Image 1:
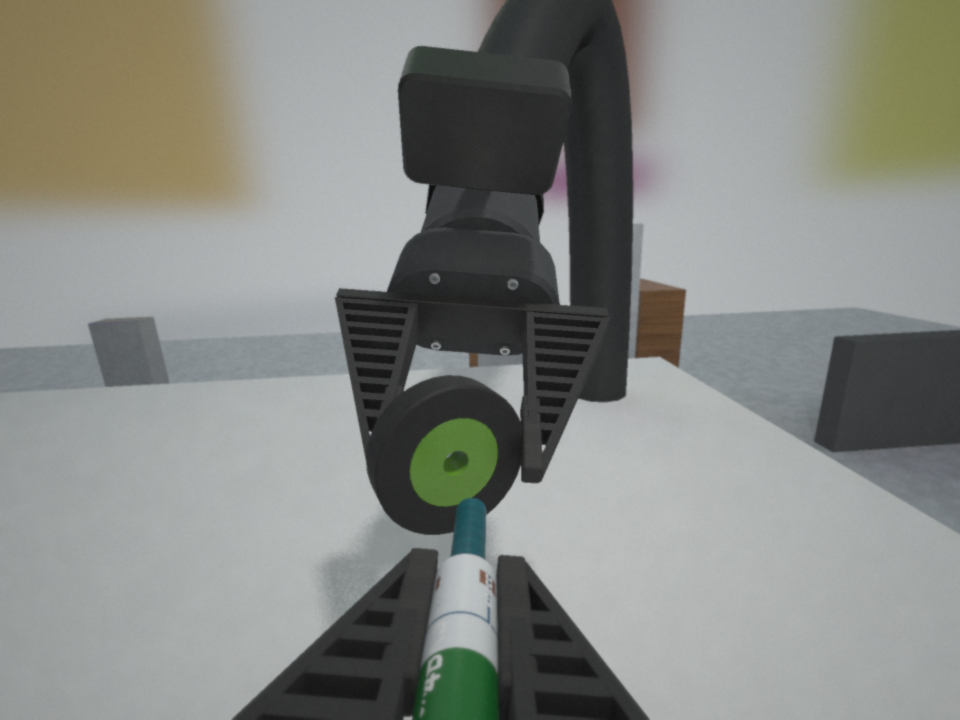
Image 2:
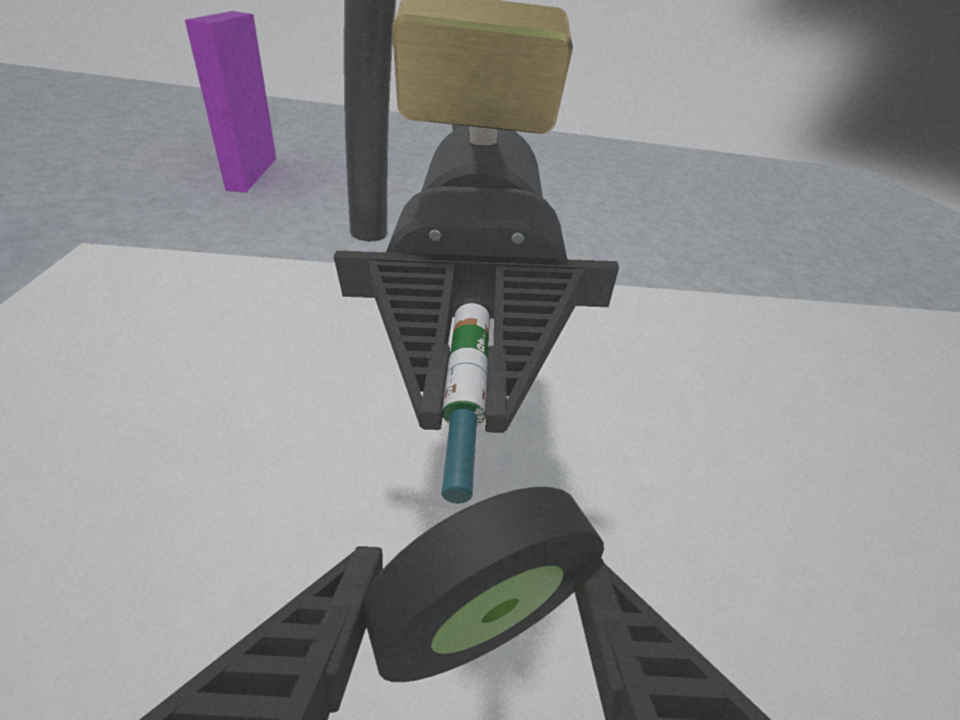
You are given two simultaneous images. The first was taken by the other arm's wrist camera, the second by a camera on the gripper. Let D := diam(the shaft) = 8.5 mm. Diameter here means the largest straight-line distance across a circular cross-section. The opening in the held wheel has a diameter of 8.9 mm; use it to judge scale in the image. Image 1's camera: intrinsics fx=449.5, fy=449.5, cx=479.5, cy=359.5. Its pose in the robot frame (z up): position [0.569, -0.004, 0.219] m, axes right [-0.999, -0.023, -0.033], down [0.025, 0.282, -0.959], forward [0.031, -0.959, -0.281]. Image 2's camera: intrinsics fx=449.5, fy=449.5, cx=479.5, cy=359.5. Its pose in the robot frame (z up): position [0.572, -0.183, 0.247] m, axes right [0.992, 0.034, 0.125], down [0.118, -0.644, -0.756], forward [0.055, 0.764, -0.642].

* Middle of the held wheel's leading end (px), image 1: (456, 463)
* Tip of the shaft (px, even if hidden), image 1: (471, 510)
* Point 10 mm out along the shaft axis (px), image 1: (472, 491)
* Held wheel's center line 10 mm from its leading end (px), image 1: (444, 450)
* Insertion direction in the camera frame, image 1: [-0.02, 0.23, -0.97]
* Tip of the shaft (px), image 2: (456, 496)
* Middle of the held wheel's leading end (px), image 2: (476, 560)
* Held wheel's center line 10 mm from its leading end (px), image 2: (496, 602)
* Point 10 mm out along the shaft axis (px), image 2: (453, 532)
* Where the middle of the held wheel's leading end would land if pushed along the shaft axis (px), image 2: (480, 488)
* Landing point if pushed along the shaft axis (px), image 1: (451, 493)
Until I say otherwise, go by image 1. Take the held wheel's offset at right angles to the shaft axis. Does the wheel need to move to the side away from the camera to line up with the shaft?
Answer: Yes
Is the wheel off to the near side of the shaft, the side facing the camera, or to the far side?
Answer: near
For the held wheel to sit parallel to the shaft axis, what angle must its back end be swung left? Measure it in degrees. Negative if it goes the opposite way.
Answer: -28
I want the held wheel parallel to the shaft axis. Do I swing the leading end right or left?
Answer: Left
